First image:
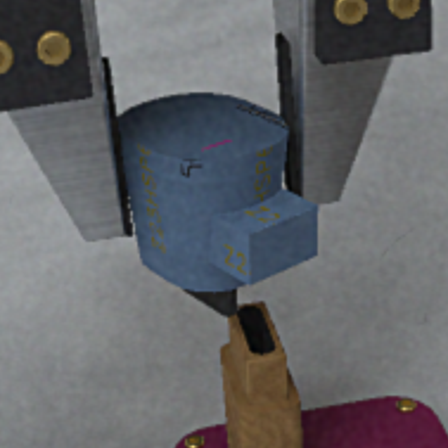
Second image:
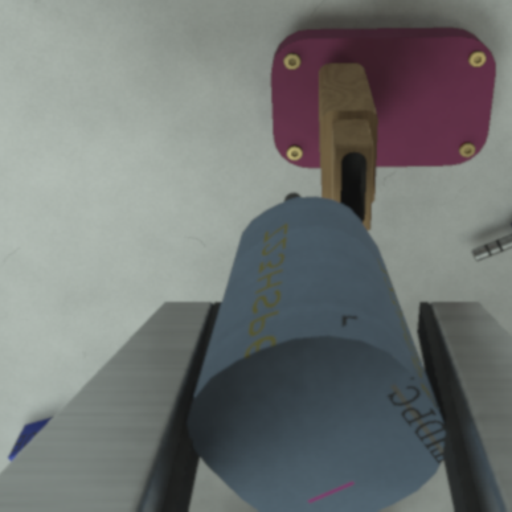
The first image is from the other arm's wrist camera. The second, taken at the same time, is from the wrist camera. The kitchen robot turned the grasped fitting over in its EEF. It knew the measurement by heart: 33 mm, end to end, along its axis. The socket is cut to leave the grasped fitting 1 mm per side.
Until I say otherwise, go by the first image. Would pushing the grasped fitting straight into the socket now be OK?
No. Swing the grasped fitting's back end 2° left, pivoting on its tip. Turn it 29° clockwise, as seen from its back end. Move the grasped fitting 8 mm right and 2 mm farther from the camera. Then push it straight in.
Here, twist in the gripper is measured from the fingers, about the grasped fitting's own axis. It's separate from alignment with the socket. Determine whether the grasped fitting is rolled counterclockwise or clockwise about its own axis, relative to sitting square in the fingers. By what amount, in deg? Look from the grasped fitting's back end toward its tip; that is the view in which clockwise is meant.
29° counterclockwise
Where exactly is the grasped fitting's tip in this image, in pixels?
x=208, y=300
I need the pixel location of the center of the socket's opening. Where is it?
x=255, y=329
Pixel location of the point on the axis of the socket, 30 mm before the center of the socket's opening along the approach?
x=246, y=176
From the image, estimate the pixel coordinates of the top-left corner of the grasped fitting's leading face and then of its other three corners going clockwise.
x=179, y=288, x=190, y=283, x=238, y=312, x=227, y=318
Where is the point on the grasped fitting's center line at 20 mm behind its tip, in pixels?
x=203, y=196
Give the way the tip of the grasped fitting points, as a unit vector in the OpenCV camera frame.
[-0.01, 0.88, 0.48]
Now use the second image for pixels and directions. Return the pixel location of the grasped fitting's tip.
x=309, y=222
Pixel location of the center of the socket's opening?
x=353, y=190
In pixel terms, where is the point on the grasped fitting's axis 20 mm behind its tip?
x=315, y=328
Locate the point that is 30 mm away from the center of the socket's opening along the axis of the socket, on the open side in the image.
x=374, y=340
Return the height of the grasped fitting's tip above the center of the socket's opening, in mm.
8
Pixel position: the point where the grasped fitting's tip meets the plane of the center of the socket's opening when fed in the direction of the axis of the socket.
x=309, y=193
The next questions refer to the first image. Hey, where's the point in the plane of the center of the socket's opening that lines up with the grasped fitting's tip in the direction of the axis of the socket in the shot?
x=211, y=337
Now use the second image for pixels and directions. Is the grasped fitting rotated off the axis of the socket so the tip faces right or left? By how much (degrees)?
2° left
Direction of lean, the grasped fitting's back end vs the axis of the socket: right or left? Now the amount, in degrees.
2° right
